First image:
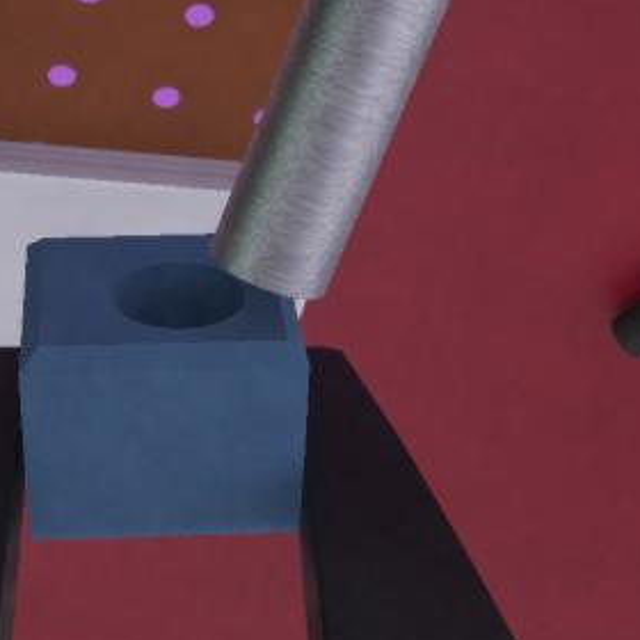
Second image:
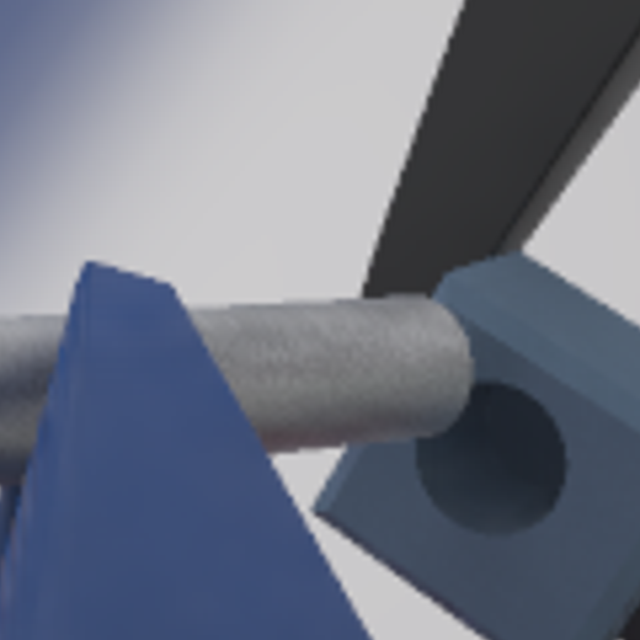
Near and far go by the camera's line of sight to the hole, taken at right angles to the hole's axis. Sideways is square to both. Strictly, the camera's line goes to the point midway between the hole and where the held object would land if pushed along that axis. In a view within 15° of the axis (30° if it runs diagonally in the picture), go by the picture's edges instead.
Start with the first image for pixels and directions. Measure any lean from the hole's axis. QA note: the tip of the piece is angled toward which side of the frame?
Left
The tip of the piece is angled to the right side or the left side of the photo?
It is angled to the left side.
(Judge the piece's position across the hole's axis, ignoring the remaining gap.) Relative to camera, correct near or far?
Far
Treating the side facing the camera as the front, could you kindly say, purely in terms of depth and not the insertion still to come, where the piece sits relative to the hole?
In front of it
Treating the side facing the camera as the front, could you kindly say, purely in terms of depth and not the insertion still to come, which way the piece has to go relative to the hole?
Toward the back
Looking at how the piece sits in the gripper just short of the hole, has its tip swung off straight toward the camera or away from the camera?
Its tip has swung 10° toward the camera.
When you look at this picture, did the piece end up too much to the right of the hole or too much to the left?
right
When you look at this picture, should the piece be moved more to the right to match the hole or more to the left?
left
